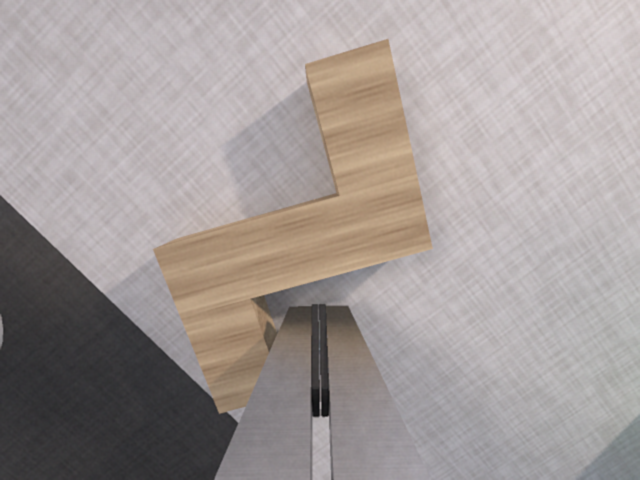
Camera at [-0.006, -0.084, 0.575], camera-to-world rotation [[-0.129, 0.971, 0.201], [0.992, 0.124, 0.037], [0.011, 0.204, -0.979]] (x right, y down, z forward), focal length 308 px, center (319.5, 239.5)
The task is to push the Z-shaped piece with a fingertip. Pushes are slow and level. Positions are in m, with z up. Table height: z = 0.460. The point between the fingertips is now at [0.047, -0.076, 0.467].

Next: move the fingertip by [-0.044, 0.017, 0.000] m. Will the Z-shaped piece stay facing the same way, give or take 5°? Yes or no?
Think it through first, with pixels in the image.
The push goes from [318, 319] to [383, 210].
In the image, it goes mostly up.
The center of mass is at [295, 243].
The push's line passes right of the center of mass.
Pushing up, right of the center of mass, turns it counterclockwise.
Answer: No

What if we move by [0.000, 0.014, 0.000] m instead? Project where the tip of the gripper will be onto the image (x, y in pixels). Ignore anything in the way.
[356, 323]

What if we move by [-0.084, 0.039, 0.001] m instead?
[470, 94]

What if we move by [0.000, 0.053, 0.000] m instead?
[455, 334]

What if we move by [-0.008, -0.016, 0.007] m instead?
[275, 300]

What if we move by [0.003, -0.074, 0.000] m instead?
[120, 305]
